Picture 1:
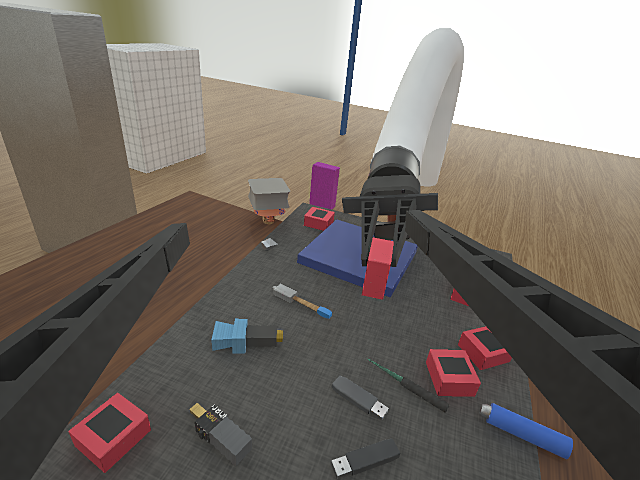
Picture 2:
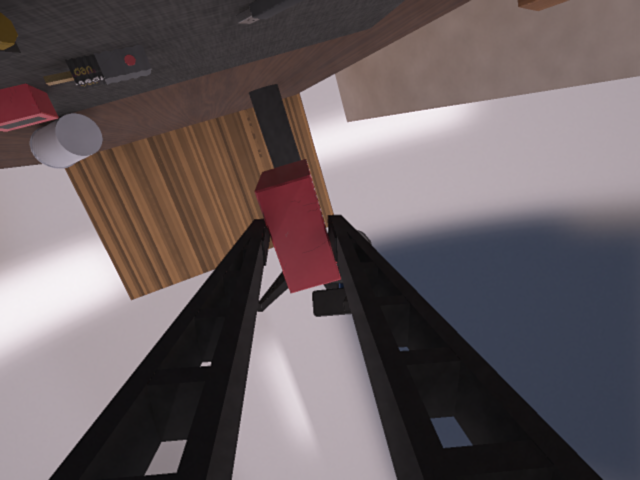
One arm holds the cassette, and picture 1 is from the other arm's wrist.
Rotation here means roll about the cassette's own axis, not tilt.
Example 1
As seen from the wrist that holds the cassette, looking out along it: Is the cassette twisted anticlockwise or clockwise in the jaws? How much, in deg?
Anticlockwise, 14°

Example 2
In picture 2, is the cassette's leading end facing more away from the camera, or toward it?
Away

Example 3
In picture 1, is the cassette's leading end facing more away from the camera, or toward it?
Toward

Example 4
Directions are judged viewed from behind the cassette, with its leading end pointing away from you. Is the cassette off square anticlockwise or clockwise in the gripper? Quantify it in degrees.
Anticlockwise, 14°
